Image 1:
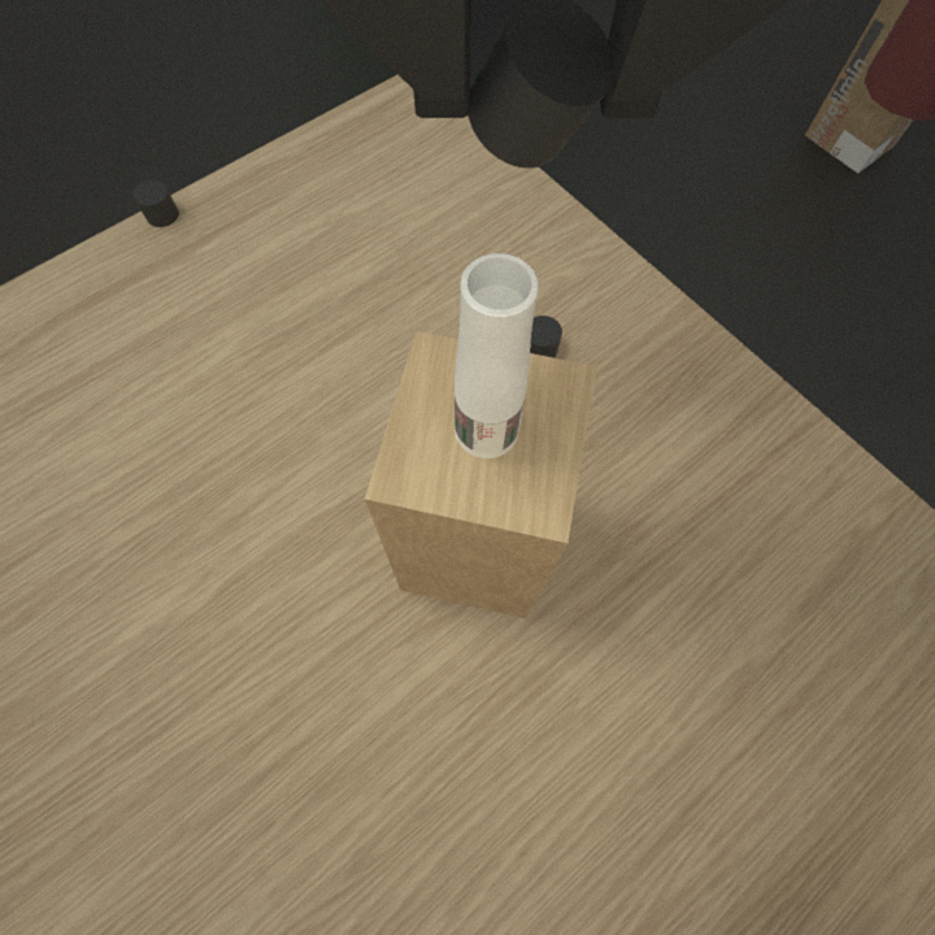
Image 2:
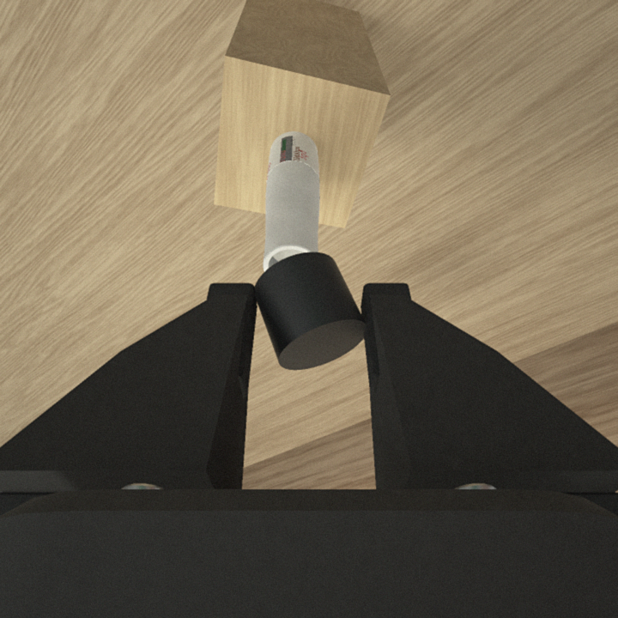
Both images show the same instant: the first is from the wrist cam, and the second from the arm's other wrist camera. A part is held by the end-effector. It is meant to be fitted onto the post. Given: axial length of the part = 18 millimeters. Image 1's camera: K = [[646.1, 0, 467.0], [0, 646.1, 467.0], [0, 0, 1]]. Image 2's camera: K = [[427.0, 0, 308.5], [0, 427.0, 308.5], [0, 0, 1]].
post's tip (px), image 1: (499, 283)
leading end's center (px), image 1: (516, 119)
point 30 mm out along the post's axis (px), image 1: (509, 167)
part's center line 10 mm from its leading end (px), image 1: (540, 81)
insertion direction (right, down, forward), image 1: [-0.01, 0.39, 0.92]
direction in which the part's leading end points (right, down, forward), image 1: [-0.35, 0.15, 0.93]
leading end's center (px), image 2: (295, 280)
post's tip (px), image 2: (291, 267)
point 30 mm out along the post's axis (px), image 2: (288, 346)
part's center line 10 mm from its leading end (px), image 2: (311, 316)
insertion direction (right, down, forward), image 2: [-0.01, -0.73, 0.69]
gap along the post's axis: 24.9 mm
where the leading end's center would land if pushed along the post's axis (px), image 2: (296, 216)
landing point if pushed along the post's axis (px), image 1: (506, 218)
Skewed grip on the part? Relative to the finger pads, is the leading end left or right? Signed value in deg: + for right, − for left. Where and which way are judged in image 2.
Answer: -20
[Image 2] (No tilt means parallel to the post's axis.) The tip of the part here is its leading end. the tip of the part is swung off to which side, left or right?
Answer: left
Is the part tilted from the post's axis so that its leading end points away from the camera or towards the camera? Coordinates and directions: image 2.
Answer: towards
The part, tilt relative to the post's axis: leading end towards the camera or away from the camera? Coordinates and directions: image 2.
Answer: towards
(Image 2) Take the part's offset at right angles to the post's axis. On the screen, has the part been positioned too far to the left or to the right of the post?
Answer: It has been positioned too far to the right.
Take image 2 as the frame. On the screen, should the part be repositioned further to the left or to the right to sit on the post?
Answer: It should be repositioned further to the left.
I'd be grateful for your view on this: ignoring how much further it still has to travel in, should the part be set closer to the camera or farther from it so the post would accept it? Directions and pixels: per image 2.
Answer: farther
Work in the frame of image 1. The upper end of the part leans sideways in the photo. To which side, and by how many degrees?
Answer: Right, 21°
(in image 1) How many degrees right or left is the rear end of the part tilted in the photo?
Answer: 21° right.
